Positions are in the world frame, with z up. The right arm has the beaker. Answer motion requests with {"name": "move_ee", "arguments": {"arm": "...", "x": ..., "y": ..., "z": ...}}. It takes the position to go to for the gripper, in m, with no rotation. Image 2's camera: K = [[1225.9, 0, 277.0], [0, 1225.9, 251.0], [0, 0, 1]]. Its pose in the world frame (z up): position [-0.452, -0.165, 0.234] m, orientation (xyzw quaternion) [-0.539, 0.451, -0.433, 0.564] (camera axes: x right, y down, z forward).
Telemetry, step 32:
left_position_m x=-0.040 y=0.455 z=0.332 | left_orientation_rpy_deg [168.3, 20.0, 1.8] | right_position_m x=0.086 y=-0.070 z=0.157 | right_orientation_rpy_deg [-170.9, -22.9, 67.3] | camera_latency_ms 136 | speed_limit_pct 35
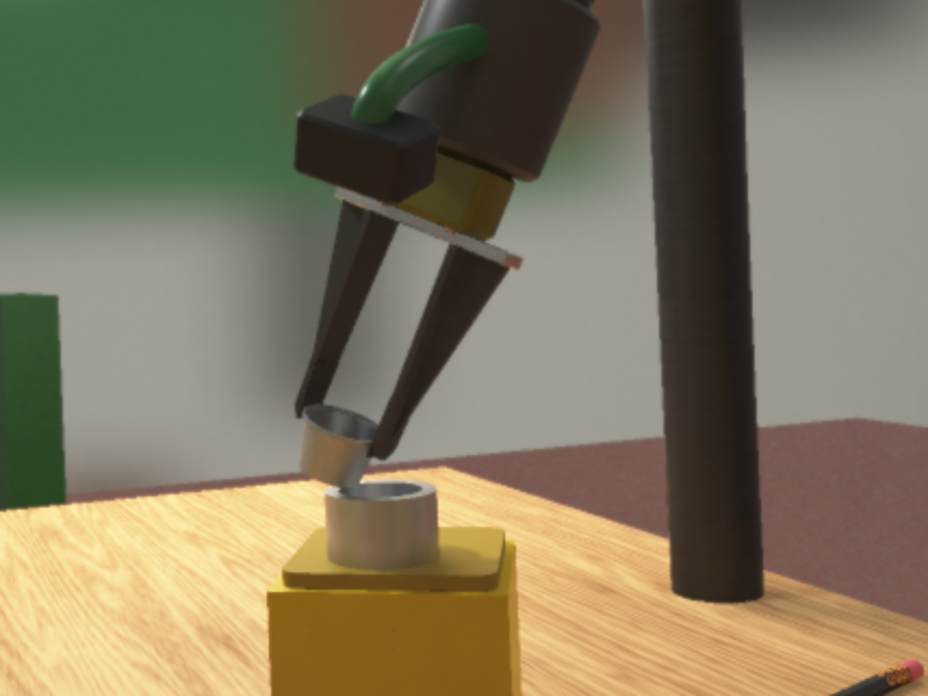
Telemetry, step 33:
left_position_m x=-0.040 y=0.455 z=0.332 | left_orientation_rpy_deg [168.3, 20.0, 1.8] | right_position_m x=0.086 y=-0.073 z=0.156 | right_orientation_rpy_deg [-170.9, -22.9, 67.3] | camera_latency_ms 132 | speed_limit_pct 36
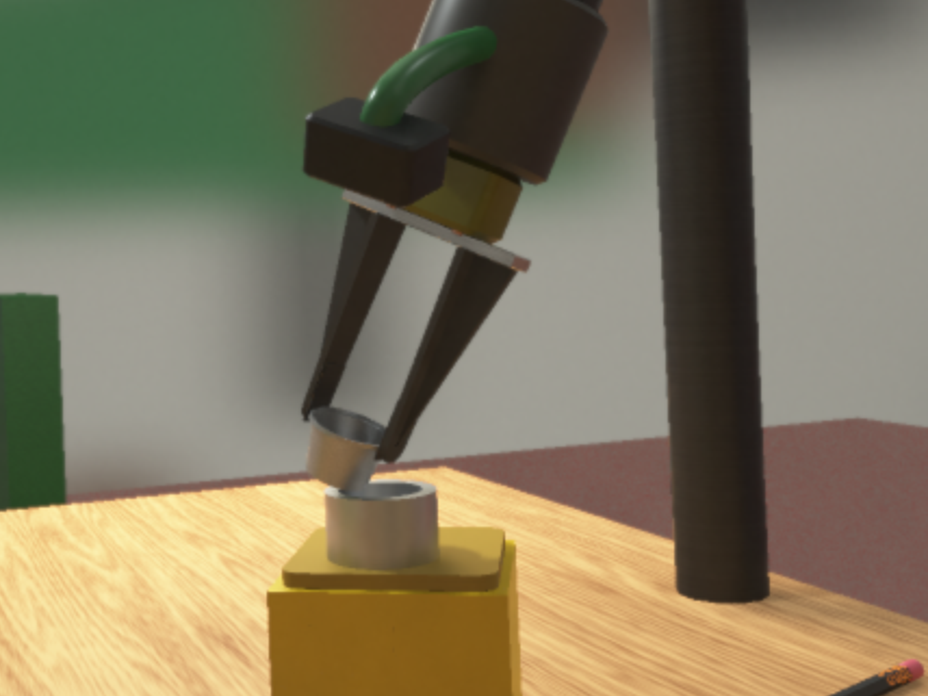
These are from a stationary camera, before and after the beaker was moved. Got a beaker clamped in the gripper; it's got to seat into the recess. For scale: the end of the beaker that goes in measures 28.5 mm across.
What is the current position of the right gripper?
x=0.086 y=-0.073 z=0.156
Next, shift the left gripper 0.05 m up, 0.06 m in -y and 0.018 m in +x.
{"name": "move_ee", "arguments": {"arm": "left", "x": -0.022, "y": 0.395, "z": 0.382}}
